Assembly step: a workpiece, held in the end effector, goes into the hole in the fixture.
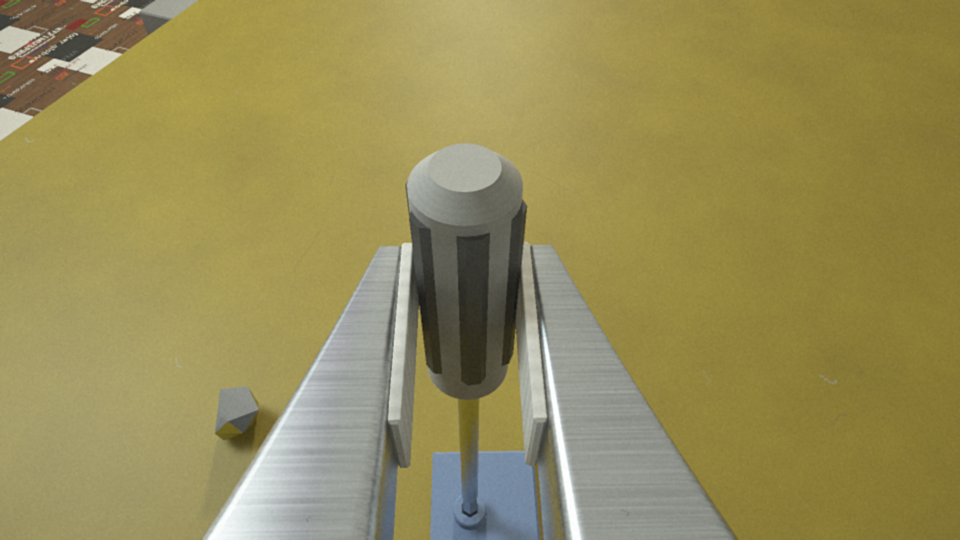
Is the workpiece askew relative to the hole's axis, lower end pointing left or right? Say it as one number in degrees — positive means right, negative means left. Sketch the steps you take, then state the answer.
Lower end at [470, 506]
50 mm back along its center line: [468, 435]
If it were straight, that would be at [469, 435]
The difference has a component of 0.4 px left
At about 4.22 px/mm, that's 0.4 / 4.22 = 0.1 mm
Its upper end leans asin(0.1 / 50) = 0° that way
=> 0
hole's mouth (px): [470, 508]
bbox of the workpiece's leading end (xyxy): [463, 499, 476, 513]
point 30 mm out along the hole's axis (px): [469, 471]
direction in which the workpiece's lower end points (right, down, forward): [-0.01, 0.64, 0.77]
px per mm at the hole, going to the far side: 3.4
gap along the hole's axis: 1.7 mm
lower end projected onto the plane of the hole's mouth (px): [470, 508]
